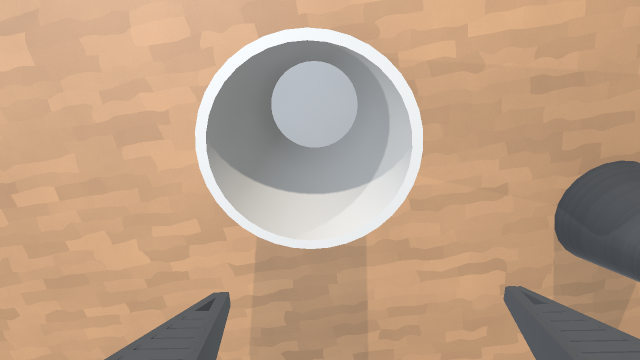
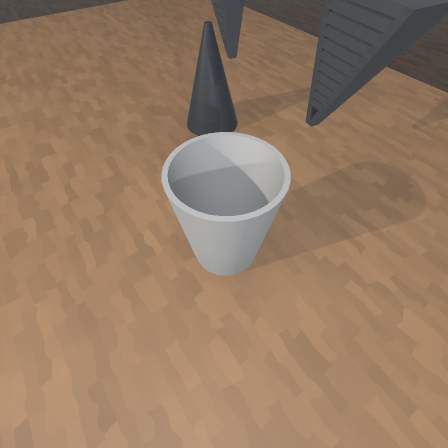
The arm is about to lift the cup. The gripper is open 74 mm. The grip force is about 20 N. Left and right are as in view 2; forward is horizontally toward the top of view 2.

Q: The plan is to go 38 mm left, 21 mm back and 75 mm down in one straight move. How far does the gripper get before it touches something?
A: About 51 mm
